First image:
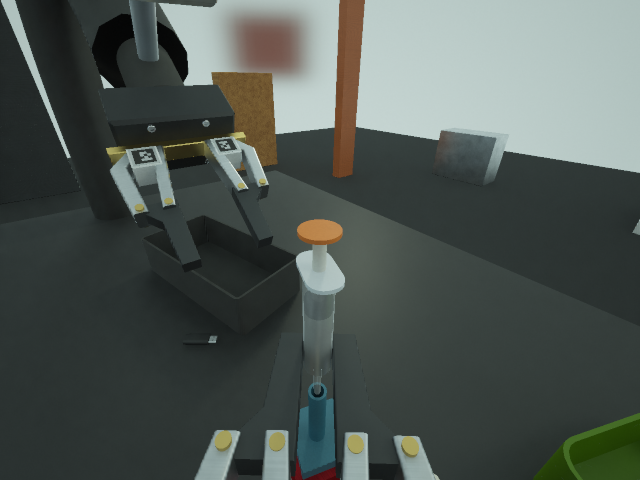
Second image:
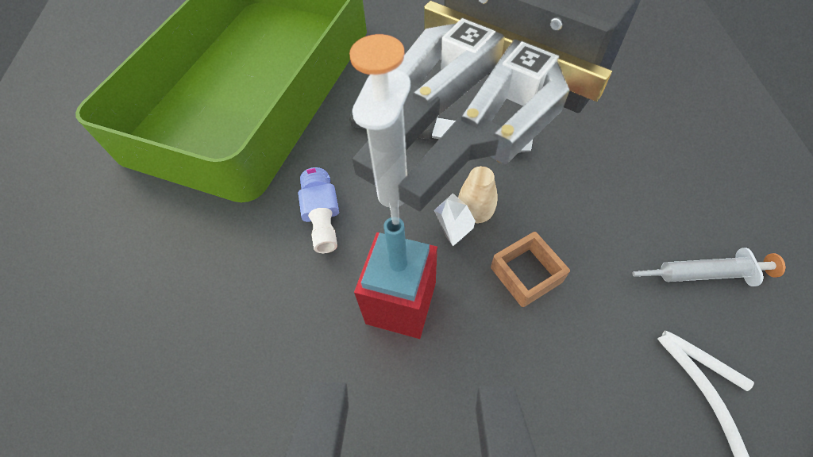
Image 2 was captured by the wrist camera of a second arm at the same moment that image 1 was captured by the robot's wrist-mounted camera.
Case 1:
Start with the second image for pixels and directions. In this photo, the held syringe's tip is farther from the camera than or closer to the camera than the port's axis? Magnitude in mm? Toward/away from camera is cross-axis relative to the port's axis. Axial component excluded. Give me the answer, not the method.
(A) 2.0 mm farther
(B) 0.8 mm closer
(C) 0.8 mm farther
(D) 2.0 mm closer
C
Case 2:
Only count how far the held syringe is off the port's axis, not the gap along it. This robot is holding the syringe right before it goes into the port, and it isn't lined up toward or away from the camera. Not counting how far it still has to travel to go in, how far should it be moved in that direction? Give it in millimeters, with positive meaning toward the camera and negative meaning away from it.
+0.8 mm
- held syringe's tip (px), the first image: [317, 391]
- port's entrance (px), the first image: [317, 391]
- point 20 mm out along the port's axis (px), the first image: [318, 363]
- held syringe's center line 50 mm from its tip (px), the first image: [318, 310]
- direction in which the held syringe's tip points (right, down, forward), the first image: [-0.01, 0.87, 0.49]
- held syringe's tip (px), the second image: [395, 221]
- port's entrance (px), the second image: [393, 225]
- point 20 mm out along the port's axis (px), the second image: [390, 199]
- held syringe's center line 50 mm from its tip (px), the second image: [386, 141]
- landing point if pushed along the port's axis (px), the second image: [396, 223]
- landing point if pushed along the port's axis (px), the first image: [317, 393]
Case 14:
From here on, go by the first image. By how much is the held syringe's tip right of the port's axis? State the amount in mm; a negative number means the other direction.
-0.2
